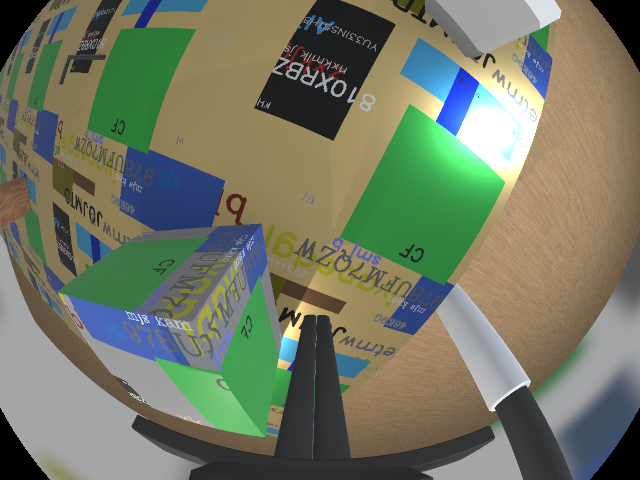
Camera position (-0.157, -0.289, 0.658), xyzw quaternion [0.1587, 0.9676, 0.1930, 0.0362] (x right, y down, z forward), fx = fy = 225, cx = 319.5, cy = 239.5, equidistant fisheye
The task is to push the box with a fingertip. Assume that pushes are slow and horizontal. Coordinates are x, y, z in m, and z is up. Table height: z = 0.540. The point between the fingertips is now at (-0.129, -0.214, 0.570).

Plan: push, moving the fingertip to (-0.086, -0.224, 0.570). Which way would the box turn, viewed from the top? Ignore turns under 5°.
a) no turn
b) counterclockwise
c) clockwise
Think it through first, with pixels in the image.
The push goes from (316, 318) to (238, 319).
In the image, it goes mostly left.
The center of mass is at (183, 327). Projected to the push's height, it's at (190, 316).
The push's line passes through the center of mass.
Pushing left, through the center of mass, slides it with almost no turn.
Answer: a
